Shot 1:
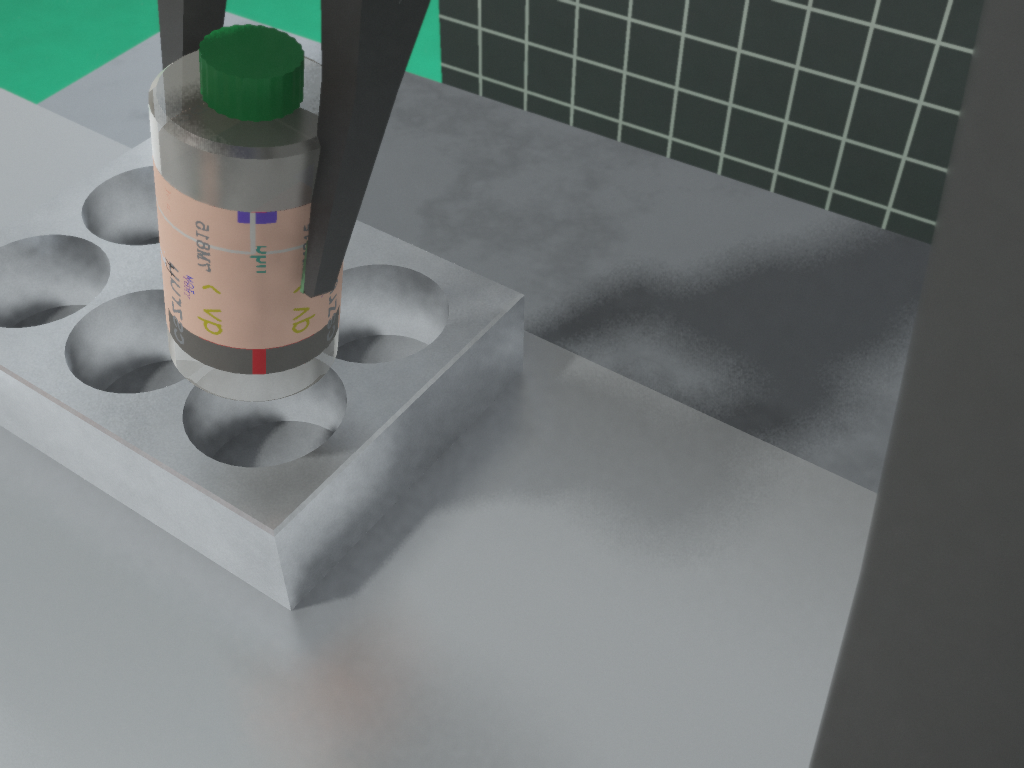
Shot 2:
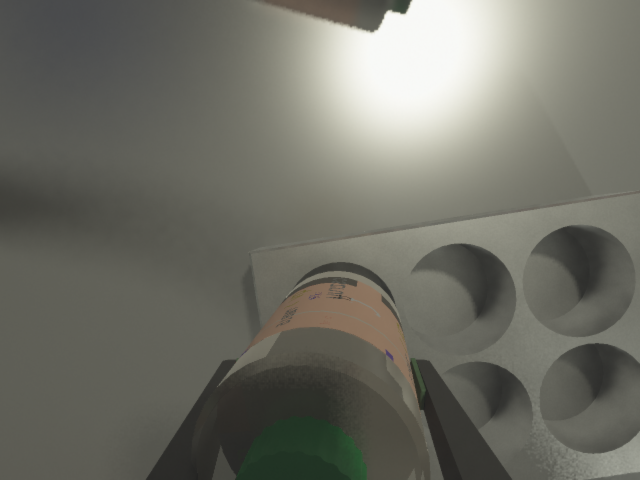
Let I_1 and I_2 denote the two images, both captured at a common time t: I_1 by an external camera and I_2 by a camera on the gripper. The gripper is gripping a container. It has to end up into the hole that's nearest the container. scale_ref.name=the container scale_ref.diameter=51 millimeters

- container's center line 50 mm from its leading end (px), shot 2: (325, 386)
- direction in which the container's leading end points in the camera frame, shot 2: [0.12, -0.12, 0.99]
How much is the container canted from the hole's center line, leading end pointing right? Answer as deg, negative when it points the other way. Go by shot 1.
-8
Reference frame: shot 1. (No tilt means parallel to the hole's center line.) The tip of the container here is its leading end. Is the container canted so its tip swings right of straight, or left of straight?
Left
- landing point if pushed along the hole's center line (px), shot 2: (336, 316)
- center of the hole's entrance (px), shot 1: (265, 405)
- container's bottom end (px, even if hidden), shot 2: (338, 331)
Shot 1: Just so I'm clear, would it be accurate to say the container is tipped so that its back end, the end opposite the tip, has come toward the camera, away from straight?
Yes
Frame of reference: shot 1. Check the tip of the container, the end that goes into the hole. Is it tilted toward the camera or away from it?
Away from it
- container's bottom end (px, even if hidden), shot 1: (254, 345)
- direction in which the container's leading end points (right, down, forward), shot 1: [-0.15, 0.69, 0.71]
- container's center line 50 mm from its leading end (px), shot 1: (253, 218)
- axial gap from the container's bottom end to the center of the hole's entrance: 29.2 mm
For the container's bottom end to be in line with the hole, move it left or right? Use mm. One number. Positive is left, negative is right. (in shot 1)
0.5
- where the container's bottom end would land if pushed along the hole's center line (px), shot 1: (268, 410)
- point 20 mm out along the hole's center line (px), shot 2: (343, 328)
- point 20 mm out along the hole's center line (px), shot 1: (256, 362)
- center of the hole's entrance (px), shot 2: (340, 318)
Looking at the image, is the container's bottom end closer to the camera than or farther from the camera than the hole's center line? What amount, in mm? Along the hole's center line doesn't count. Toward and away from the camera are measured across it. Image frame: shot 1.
closer, 2.4 mm
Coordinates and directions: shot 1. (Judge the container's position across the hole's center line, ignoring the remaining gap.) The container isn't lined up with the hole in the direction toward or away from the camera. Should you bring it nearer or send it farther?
Farther
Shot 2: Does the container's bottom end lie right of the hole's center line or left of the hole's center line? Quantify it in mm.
left, 2.3 mm
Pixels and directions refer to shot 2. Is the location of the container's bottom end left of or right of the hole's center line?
left
